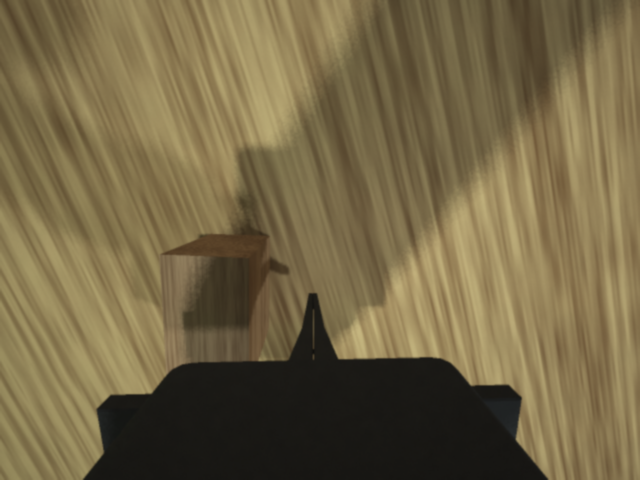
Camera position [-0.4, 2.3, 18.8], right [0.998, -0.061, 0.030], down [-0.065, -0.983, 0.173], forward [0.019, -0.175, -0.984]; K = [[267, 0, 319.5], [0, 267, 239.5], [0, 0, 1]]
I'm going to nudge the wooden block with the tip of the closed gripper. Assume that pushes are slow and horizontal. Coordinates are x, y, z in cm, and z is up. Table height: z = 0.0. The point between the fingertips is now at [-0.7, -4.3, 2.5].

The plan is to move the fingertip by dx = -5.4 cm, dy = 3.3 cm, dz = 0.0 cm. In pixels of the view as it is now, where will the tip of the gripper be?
[223, 252]

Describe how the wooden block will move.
It slides, and turns counterclockwise by about 35° (seen from above).
